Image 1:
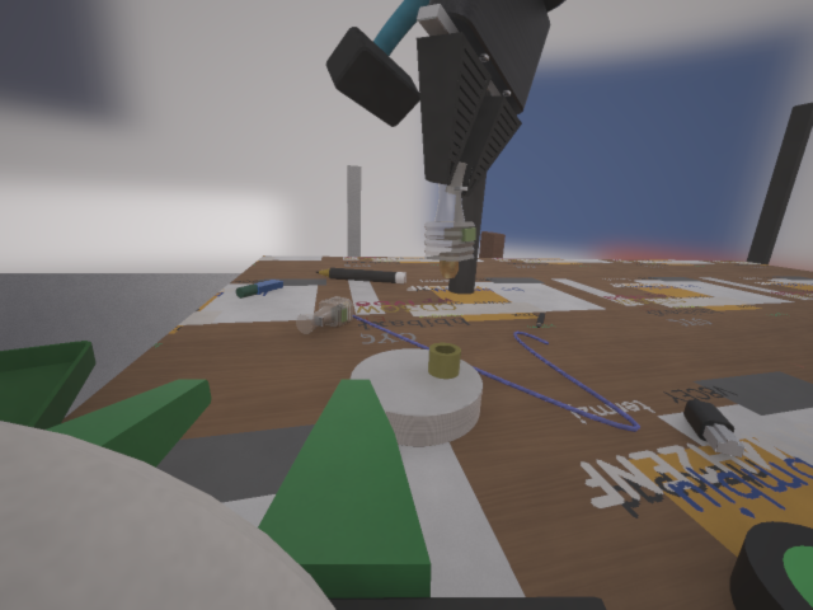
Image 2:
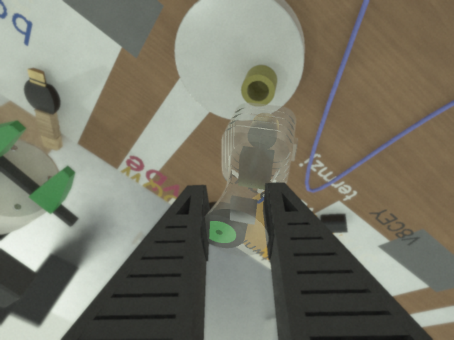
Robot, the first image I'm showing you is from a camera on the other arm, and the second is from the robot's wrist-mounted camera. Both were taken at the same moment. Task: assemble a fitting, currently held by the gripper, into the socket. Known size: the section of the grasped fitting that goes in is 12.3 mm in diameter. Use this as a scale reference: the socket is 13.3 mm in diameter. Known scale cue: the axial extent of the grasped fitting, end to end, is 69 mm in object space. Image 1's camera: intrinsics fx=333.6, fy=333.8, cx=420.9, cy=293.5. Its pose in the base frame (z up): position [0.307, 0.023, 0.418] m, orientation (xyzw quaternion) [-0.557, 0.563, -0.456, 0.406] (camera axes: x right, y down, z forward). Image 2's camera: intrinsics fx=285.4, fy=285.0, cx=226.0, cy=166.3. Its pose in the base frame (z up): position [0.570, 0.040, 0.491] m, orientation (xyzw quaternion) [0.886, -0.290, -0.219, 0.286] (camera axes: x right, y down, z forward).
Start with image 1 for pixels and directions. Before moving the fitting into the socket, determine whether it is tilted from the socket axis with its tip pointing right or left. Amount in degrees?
right, 3.3°
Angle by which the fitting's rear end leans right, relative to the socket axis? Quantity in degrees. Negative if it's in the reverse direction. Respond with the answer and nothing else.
-3.3
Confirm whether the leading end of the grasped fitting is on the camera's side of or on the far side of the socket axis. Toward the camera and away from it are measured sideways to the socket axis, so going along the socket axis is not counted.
far side
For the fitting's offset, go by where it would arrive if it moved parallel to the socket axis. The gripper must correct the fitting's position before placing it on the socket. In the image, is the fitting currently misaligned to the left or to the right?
To the left
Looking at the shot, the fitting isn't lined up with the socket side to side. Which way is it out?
Left
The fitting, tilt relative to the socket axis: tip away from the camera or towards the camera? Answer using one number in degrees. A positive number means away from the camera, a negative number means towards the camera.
-0.7
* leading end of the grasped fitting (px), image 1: (448, 277)
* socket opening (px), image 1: (445, 349)
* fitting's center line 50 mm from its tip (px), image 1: (450, 196)
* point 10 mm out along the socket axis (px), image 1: (446, 334)
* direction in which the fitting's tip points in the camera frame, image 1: [0.01, 0.97, 0.24]
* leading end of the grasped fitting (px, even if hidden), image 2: (266, 120)
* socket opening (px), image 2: (257, 91)
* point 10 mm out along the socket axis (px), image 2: (255, 98)
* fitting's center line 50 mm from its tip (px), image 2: (246, 190)
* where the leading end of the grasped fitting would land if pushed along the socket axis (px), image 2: (275, 80)
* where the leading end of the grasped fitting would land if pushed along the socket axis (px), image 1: (444, 341)
